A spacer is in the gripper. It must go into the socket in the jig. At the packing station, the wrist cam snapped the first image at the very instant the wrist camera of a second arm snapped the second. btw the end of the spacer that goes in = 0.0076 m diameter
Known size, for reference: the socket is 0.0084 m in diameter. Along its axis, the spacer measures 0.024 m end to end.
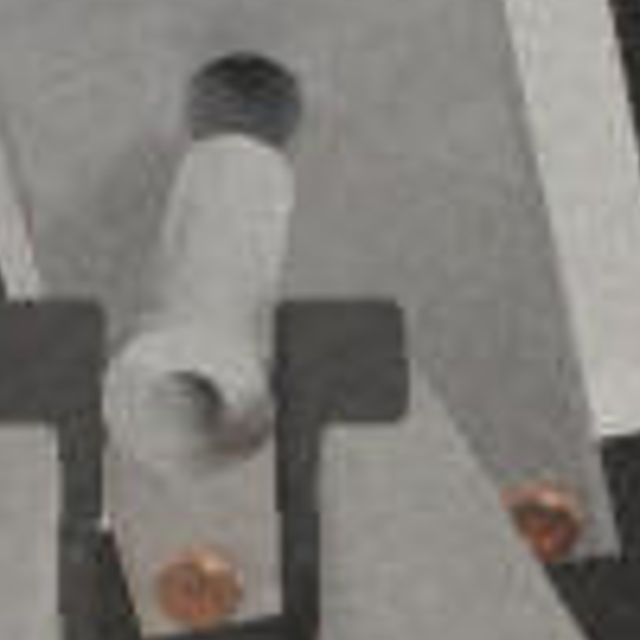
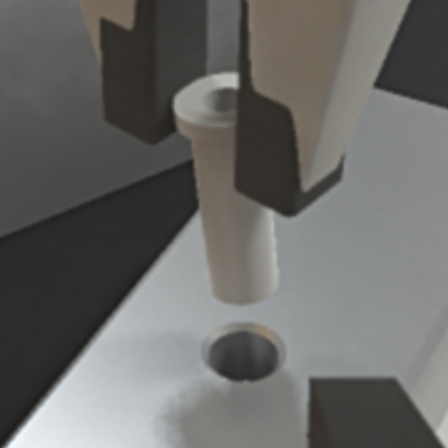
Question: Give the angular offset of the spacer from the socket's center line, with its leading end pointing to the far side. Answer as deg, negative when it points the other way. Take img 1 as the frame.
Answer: -1

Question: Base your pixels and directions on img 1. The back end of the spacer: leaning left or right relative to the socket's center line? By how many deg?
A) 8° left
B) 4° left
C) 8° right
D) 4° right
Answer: A

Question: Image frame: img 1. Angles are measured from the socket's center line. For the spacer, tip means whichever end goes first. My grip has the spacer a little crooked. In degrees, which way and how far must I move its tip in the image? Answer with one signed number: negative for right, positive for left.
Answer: 8°

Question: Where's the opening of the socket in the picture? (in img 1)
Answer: (243, 112)

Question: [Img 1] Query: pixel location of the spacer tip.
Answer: (235, 185)

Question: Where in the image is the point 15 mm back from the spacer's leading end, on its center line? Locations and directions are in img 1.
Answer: (206, 317)

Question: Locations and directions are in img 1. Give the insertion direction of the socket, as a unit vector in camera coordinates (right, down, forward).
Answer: [0.00, -0.39, 0.92]

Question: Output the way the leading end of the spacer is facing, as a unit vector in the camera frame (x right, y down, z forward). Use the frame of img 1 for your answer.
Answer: [0.13, -0.40, 0.91]

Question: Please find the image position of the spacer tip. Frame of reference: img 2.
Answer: (243, 283)

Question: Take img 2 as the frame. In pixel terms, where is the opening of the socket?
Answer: (243, 351)

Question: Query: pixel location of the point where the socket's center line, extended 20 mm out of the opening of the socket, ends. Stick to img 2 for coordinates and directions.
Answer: (249, 219)

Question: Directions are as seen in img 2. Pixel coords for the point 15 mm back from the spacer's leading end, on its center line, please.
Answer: (232, 171)

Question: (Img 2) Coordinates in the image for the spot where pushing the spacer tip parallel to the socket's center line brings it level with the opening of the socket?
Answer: (241, 347)

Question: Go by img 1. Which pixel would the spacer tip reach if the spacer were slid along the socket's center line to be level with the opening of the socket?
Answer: (233, 108)
